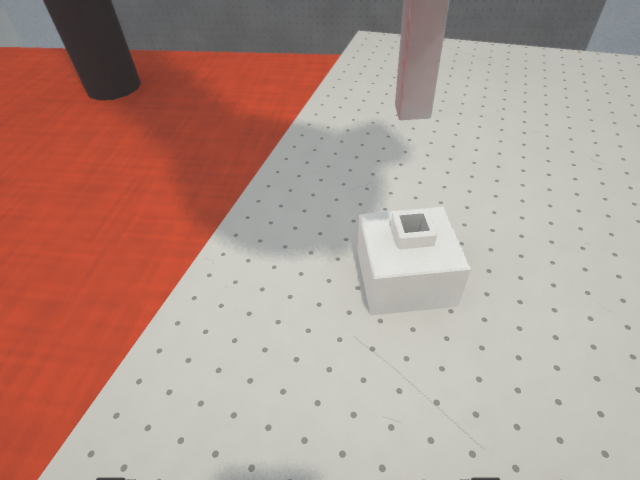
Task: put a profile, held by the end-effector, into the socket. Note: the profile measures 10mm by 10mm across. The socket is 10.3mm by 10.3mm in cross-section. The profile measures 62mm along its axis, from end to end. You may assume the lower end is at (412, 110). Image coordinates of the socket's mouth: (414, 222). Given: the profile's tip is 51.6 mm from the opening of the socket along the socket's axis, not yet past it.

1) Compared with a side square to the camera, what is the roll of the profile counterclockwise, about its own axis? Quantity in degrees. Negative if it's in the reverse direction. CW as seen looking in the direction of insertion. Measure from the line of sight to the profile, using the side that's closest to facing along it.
13

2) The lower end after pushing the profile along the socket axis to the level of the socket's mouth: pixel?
(396, 226)

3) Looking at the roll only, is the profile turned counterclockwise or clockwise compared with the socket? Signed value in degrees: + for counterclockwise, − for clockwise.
-4

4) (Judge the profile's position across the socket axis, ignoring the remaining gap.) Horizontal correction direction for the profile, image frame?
right

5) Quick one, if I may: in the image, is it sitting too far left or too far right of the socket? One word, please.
left

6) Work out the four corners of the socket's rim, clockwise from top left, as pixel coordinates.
(399, 215), (423, 213), (430, 230), (404, 233)

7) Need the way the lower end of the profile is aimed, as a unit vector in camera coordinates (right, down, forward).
[0.06, 0.68, 0.73]

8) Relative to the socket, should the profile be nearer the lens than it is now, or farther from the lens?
Farther

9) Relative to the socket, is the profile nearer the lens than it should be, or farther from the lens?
Nearer
